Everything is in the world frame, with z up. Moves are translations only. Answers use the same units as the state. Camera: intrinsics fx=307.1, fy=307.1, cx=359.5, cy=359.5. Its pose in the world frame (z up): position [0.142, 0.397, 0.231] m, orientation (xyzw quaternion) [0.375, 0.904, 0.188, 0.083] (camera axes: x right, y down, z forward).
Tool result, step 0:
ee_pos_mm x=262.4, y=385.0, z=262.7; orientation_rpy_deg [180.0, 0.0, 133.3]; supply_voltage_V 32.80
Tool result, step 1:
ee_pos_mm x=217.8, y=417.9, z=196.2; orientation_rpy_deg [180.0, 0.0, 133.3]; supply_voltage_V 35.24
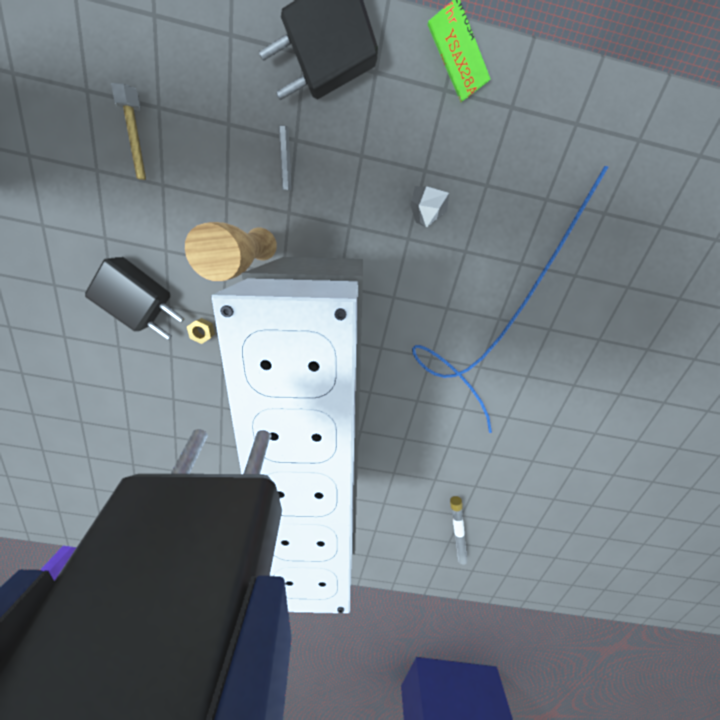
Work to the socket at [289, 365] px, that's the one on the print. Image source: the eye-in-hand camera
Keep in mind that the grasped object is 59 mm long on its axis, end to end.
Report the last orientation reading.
[180.0, 0.0, 133.3]
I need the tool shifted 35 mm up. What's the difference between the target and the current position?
x=0.0, y=0.0, z=35.0
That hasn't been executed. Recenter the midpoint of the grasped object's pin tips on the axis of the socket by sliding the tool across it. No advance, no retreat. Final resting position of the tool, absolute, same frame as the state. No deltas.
x=205.8, y=420.7, z=196.2
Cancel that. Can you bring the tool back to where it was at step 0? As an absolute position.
x=262.4, y=385.0, z=262.7
